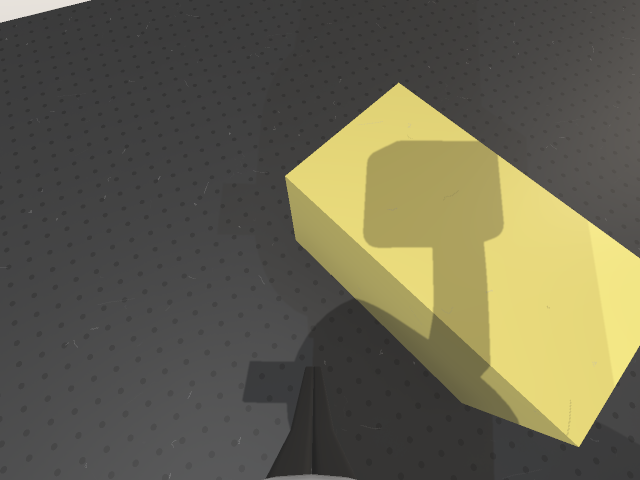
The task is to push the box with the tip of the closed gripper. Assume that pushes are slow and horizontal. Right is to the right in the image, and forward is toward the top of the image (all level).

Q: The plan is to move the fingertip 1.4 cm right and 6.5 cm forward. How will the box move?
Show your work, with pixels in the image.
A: The push goes from (313, 371) to (339, 239).
In the image, it goes mostly up.
The center of mass is at (433, 256). Projected to the push's height, it's at (417, 267).
The push's line passes left of the center of mass.
Pushing up, left of the center of mass, turns it clockwise.
Answer: It slides, and turns clockwise by about 15° (seen from above).
